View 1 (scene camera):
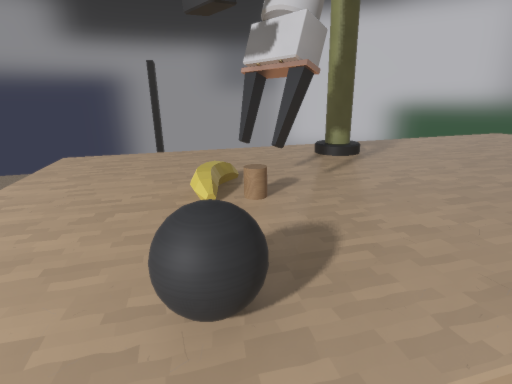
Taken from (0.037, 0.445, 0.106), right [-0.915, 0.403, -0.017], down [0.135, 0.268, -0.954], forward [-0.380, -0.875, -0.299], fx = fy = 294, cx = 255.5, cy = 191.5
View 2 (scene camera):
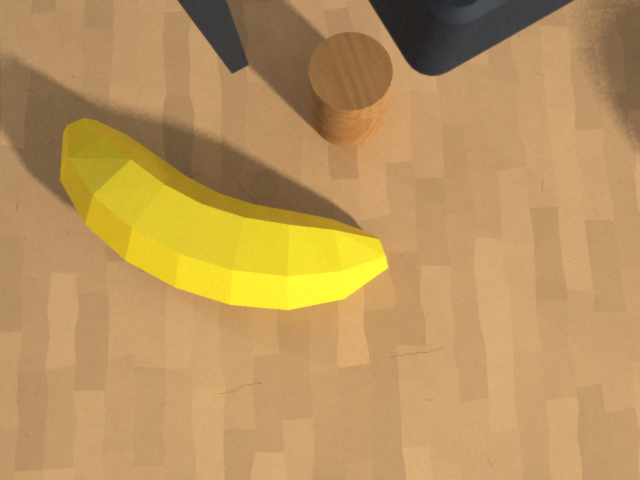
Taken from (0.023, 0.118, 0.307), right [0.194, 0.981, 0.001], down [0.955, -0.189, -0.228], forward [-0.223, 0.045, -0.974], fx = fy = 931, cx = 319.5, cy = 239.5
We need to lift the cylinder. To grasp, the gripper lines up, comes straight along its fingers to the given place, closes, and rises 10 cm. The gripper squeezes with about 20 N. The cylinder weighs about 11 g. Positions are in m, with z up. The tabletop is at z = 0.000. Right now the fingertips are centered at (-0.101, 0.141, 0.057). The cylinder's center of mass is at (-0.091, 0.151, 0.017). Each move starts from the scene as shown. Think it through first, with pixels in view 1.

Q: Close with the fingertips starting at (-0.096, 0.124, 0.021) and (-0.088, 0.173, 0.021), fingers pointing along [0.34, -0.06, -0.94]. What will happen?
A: Open fingertips: (250, 172) and (261, 183)
Their height above the table: 0.021 m
Way in: clear.
The fingers overlap it by 0.017 m from their tips.
Width at the pads: 0.025 m
Once gripped, the pads press on it head-on.
Weight: about 11 g
Center of mass: (255, 181)
The pads can hold that.
Answer: It's held firmly, and lifts cleanly.

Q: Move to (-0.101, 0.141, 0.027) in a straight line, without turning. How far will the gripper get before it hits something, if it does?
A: Path of the gripper's tip: (259, 144) to (260, 170)
Height above the table: 0.057 m to 0.027 m
Nothing is in the way.
Answer: All the way

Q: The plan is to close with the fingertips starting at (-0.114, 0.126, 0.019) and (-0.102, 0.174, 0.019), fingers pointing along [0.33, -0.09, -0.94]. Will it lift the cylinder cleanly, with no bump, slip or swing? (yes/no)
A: Open fingertips: (265, 172) and (273, 183)
Their height above the table: 0.019 m
Way in: clear.
The fingers overlap it by 0.008 m from their tips.
They only catch its edge, so the first finger pushes it aside.
Answer: no
